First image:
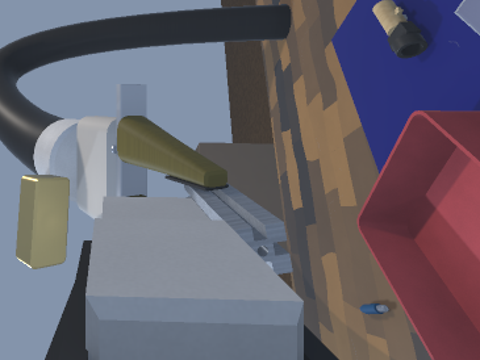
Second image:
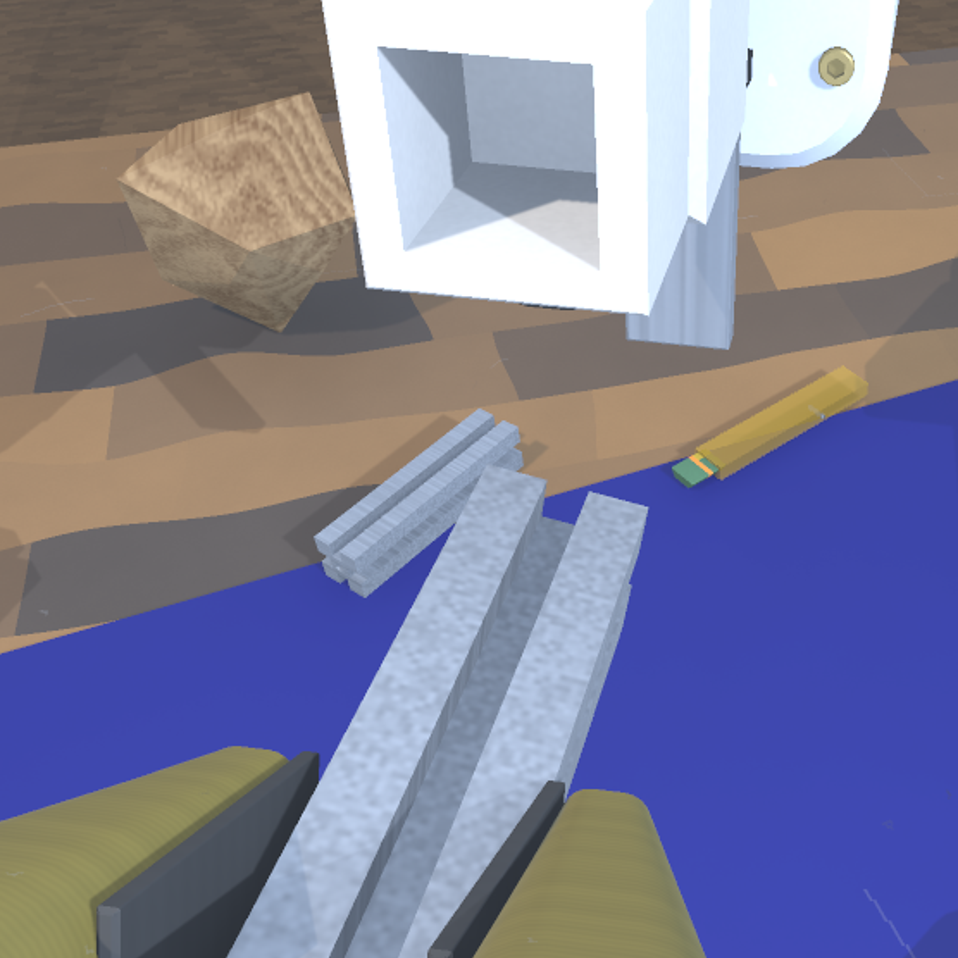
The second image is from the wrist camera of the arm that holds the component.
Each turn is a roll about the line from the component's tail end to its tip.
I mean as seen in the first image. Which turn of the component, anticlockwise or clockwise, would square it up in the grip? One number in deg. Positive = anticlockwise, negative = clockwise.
-10
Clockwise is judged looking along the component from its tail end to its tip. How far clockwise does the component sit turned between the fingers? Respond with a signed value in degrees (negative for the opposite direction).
10
